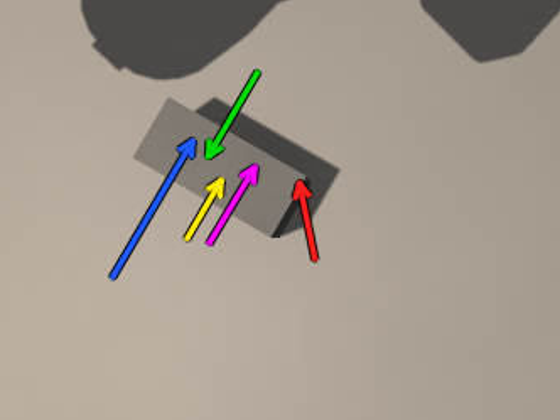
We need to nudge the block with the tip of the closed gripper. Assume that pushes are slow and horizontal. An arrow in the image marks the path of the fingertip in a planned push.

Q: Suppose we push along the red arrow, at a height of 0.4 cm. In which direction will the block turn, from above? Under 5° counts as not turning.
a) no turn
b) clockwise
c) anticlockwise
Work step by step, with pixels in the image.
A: The push goes from (314, 259) to (299, 183).
In the image, it goes mostly up.
The center of mass is at (227, 171). Projected to the push's height, it's at (233, 174).
The push's line passes right of the center of mass.
Pushing up, right of the center of mass, turns it counterclockwise.
Answer: c
